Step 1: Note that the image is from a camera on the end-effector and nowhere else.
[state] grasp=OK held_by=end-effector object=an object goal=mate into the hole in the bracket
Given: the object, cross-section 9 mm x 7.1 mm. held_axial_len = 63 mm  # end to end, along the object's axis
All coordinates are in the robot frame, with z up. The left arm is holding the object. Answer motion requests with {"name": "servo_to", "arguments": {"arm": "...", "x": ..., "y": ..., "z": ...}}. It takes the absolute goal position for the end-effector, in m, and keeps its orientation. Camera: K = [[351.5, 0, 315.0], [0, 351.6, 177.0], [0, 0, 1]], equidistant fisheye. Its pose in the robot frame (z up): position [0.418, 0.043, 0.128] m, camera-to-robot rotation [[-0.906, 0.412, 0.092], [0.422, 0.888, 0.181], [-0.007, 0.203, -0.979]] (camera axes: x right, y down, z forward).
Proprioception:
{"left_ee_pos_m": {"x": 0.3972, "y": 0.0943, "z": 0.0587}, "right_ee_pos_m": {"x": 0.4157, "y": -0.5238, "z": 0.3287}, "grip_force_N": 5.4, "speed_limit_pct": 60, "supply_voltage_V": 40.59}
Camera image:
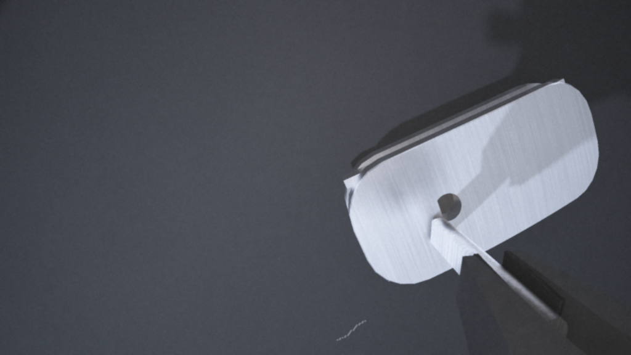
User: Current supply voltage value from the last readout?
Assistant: 40.59 V

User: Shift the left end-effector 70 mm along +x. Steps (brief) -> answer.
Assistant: Now at {"x": 0.3972, "y": 0.0943, "z": 0.0587}
Move by {"x": 0.0700, "y": 0.0000, "z": 0.0000}
x: 0.3972 + 0.0700 = 0.4672
y: 0.0943 + 0.0000 = 0.0943
z: 0.0587 + 0.0000 = 0.0587
Final answer: {"name": "servo_to", "arguments": {"arm": "left", "x": 0.4672, "y": 0.0943, "z": 0.0587}}

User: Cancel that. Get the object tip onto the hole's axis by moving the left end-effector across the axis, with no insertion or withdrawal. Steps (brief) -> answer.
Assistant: Now at {"x": 0.3972, "y": 0.0943, "z": 0.0587}
Move by {"x": -0.0062, "y": -0.0054, "z": 0.0000}
x: 0.3972 - 0.0062 = 0.3910
y: 0.0943 - 0.0054 = 0.0889
z: 0.0587 + 0.0000 = 0.0587
Final answer: {"name": "servo_to", "arguments": {"arm": "left", "x": 0.3910, "y": 0.0889, "z": 0.0587}}
